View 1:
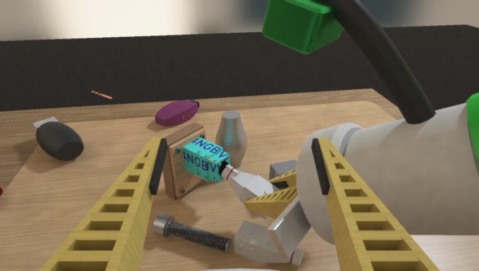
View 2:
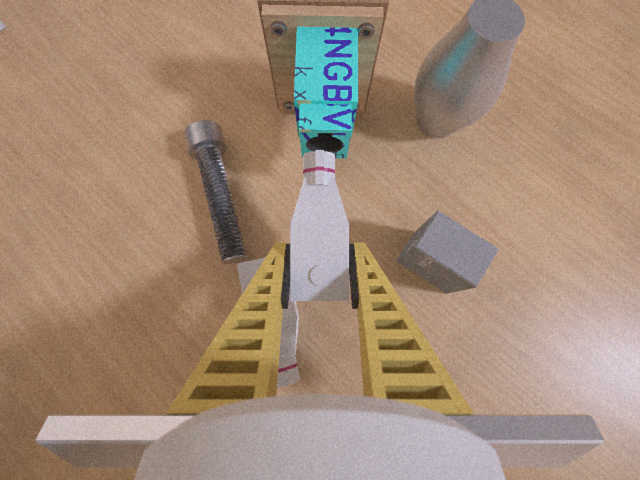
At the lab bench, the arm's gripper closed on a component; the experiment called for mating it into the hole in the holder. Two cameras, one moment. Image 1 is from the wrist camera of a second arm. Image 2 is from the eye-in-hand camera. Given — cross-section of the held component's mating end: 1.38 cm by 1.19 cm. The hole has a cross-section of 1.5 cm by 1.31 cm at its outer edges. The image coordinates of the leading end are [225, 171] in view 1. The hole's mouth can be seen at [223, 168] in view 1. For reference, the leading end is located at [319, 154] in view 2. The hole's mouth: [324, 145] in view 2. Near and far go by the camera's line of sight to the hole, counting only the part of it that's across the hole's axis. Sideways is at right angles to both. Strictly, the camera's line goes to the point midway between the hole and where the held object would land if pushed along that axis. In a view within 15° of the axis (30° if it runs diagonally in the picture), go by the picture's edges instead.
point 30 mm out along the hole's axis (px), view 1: [250, 181]
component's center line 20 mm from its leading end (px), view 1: [243, 183]
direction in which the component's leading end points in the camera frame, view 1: [-0.78, -0.50, 0.39]
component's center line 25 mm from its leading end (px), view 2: [319, 221]
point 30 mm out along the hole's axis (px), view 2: [323, 221]
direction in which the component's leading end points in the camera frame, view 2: [0.00, -1.00, -0.01]
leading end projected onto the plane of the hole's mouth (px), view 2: [319, 144]
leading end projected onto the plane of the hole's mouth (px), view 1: [222, 169]
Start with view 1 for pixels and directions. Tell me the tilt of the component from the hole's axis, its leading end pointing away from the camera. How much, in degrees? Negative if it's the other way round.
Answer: -11
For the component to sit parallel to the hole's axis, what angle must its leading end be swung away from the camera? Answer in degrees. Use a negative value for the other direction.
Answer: 11
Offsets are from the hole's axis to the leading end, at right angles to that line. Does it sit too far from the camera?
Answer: No.
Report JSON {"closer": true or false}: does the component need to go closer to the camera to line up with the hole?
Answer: {"closer": false}
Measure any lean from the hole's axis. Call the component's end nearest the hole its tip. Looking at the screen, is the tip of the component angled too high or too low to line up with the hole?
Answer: Too high
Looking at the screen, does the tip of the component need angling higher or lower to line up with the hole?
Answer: Lower
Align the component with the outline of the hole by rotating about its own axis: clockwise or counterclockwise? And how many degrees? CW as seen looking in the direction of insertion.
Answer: counterclockwise, 2 degrees
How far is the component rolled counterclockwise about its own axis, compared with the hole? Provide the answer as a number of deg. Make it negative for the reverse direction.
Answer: -2
